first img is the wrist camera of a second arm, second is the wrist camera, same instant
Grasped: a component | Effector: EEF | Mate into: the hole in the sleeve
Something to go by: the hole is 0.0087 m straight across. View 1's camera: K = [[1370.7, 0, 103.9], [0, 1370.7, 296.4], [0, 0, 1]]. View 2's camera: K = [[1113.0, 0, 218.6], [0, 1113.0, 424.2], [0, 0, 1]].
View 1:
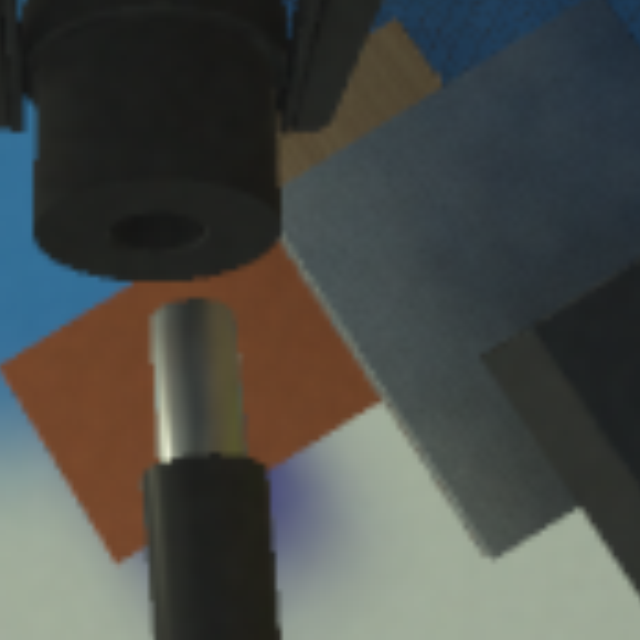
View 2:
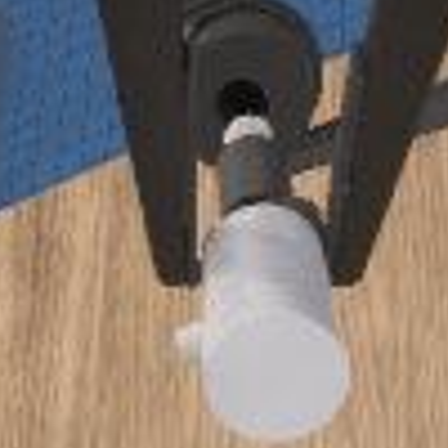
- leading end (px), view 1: (192,317)
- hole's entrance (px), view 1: (157,235)
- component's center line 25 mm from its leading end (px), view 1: (213,590)
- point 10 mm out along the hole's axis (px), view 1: (158,336)
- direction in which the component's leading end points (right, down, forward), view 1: [-0.04, -0.89, 0.46]
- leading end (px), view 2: (249,138)
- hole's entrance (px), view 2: (242,107)
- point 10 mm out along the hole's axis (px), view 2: (237,125)
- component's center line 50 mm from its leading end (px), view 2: (263,267)
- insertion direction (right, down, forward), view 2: [0.09, -0.53, 0.85]
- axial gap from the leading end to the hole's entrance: 8 mm
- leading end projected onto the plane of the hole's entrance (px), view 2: (252,123)
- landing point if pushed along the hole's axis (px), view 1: (190,232)
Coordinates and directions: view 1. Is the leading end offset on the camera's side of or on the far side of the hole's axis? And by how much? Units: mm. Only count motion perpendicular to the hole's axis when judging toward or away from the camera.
0 mm
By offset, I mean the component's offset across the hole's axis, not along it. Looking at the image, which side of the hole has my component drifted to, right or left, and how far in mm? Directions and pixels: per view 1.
Right, 3 mm
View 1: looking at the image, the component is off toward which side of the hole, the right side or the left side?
the right side
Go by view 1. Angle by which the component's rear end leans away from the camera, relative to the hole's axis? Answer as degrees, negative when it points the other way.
-5
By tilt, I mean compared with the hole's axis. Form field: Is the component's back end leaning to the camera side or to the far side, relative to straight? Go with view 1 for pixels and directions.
The back end leans 5° to the camera side.
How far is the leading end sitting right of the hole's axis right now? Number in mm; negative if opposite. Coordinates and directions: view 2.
2
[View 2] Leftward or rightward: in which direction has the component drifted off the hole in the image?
Rightward
